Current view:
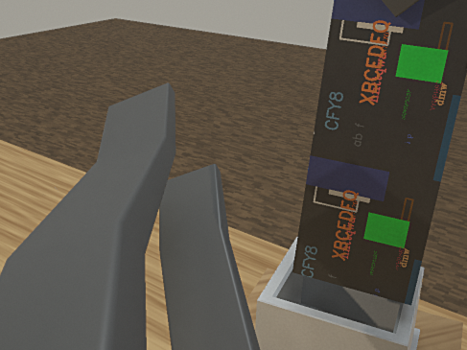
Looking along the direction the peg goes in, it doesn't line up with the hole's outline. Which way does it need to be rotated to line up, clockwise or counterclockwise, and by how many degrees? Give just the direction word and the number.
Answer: clockwise 5
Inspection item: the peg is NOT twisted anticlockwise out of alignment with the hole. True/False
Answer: False
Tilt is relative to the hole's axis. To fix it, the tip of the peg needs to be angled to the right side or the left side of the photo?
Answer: It needs to be angled to the right side.
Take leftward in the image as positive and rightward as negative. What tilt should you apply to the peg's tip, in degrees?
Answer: -3°
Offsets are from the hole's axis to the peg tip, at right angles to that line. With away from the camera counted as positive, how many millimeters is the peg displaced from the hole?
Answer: 4 mm
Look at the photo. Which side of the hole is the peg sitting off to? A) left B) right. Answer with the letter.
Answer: B
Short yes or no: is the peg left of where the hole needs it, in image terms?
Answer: No
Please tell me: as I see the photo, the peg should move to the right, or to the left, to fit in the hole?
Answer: To the left
